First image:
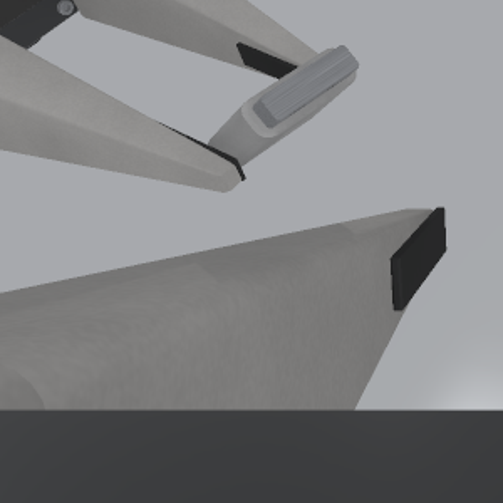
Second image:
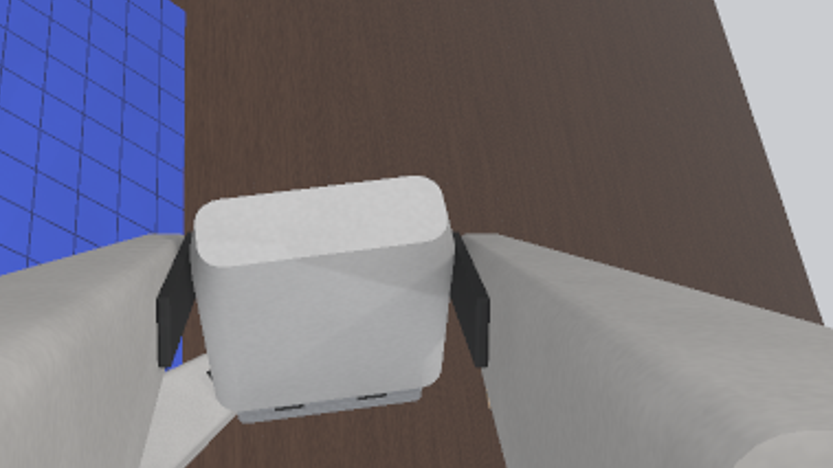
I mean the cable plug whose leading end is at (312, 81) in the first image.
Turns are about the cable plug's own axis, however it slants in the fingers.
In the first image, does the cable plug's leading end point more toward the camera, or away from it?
Toward

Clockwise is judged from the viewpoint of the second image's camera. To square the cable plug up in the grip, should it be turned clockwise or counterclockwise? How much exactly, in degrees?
7.8° clockwise
